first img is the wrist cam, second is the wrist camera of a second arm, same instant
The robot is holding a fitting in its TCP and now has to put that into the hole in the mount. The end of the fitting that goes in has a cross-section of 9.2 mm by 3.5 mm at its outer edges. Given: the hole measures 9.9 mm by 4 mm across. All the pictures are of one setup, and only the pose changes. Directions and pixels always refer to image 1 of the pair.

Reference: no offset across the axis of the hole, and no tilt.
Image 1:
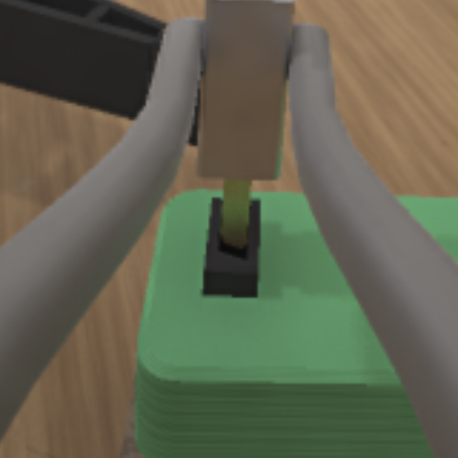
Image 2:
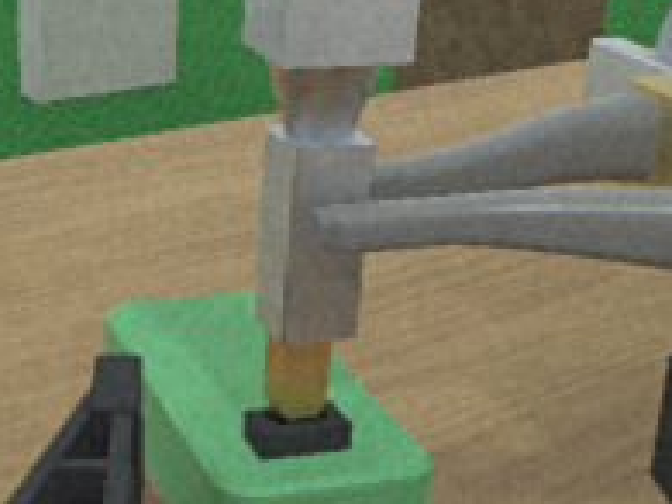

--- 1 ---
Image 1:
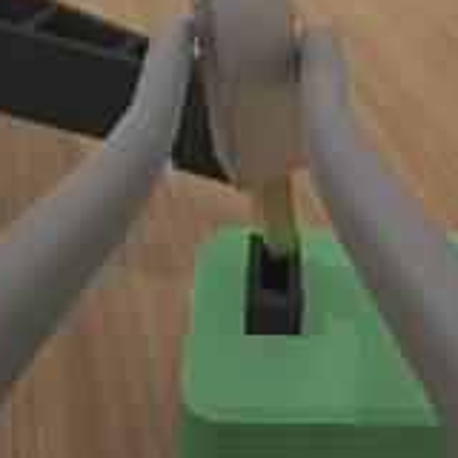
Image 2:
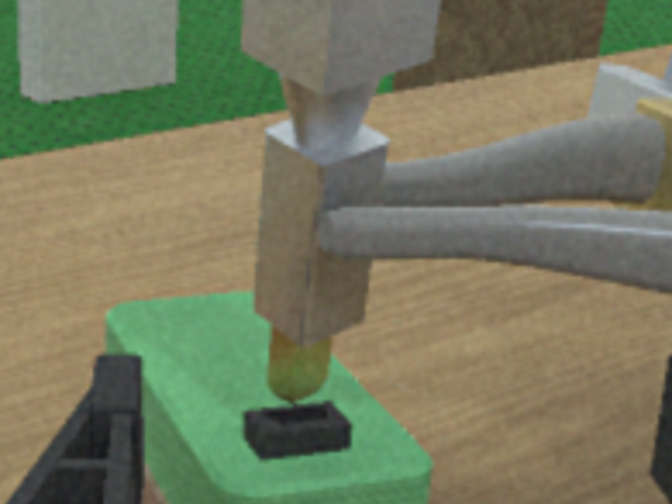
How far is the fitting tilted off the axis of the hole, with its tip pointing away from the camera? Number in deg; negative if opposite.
-3

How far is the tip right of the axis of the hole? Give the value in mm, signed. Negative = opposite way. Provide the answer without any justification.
0.0

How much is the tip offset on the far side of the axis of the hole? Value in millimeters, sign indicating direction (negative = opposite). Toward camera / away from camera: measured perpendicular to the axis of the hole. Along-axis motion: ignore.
0.0

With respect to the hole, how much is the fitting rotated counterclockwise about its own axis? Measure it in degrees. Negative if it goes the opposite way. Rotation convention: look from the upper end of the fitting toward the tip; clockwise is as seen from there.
20
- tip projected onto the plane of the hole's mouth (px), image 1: (275, 266)

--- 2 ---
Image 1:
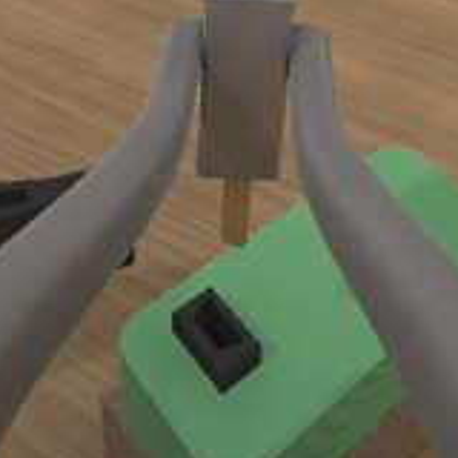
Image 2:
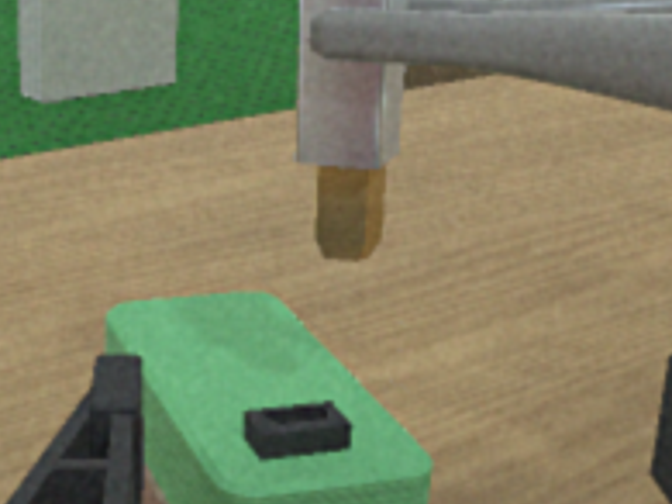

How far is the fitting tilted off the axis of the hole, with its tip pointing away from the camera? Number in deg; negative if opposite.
-3

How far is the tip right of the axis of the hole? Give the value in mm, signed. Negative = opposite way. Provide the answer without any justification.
2.6

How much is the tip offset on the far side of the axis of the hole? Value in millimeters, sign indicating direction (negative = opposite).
-3.7

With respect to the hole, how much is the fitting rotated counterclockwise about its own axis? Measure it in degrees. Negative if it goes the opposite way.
-40
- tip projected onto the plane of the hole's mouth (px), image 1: (233, 348)

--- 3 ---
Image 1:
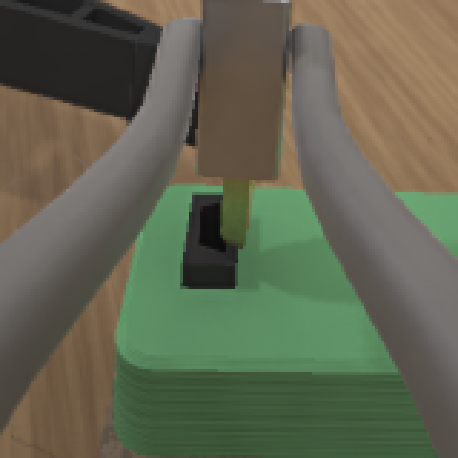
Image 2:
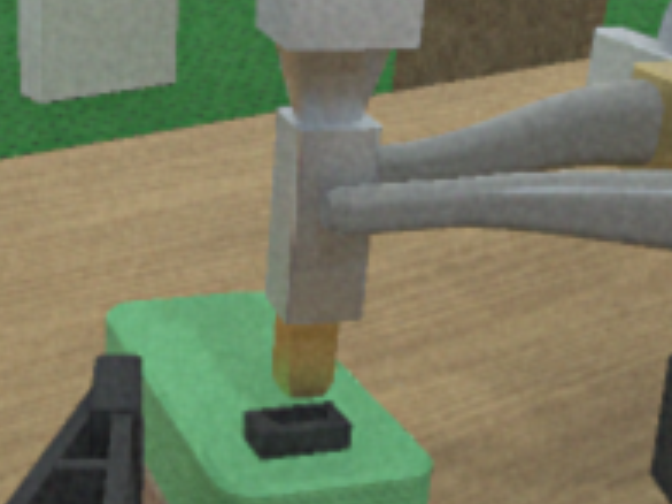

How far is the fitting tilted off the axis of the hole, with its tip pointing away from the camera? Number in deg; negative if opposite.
0

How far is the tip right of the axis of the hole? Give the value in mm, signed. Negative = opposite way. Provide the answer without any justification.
3.2

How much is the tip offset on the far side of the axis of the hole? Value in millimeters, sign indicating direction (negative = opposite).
-2.4

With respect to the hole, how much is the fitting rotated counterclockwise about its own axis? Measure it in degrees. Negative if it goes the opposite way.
-5
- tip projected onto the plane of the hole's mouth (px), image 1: (235, 238)

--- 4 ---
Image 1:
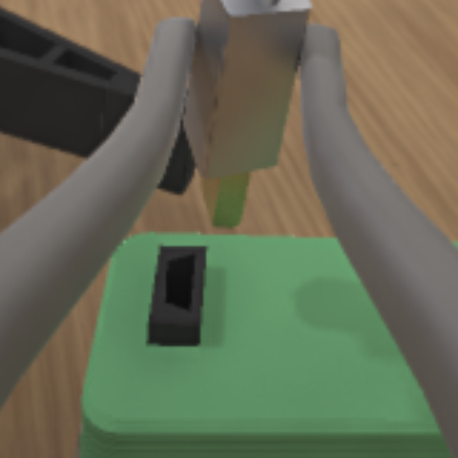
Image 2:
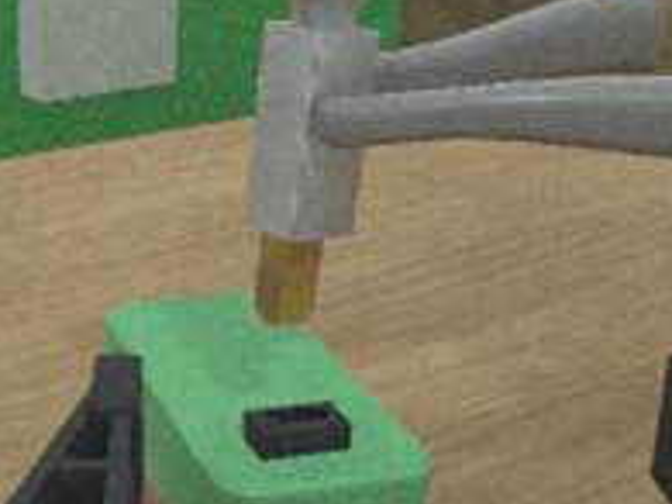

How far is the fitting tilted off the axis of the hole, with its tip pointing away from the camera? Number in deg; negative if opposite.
5

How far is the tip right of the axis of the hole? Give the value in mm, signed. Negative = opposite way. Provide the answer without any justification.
4.4

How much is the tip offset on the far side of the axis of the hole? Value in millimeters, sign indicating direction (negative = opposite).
0.9

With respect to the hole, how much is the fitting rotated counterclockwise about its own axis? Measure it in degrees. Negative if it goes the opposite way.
19
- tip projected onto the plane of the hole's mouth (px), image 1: (210, 276)

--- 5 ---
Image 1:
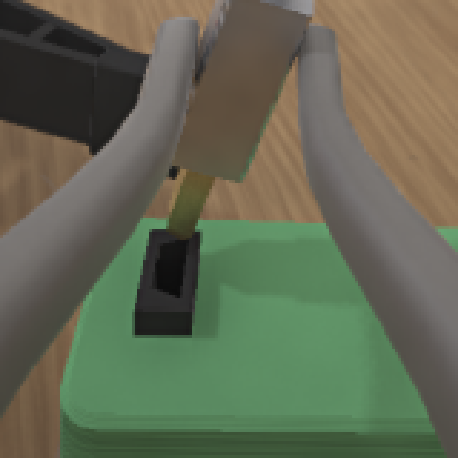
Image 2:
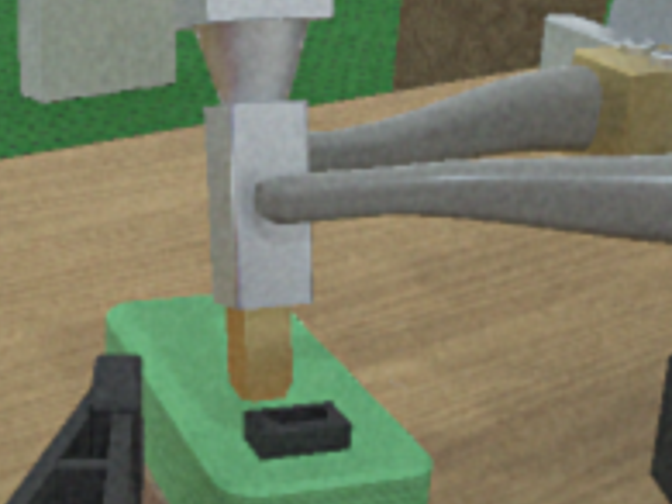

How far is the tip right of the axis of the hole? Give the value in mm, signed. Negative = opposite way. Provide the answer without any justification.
0.7

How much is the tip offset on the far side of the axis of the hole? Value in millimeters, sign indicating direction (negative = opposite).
4.6

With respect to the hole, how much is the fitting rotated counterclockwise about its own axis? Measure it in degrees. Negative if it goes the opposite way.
0
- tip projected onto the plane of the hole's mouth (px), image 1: (176, 238)
